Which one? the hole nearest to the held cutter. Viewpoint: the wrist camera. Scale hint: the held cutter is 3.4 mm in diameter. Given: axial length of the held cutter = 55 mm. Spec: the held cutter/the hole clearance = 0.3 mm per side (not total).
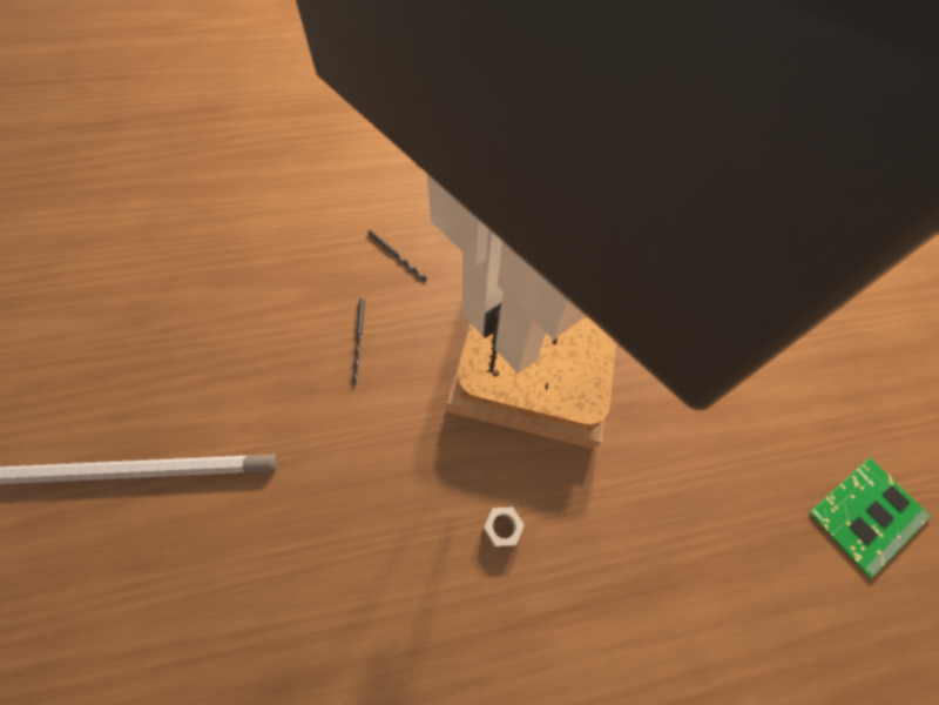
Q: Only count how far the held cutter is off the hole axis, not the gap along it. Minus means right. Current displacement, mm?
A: 2.6 mm
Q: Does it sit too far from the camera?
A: No.
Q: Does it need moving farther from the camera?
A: Yes.
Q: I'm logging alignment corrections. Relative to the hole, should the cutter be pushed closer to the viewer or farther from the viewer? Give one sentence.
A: It should be pushed farther from the viewer.
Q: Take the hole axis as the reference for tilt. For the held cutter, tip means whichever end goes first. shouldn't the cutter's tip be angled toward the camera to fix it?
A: yes
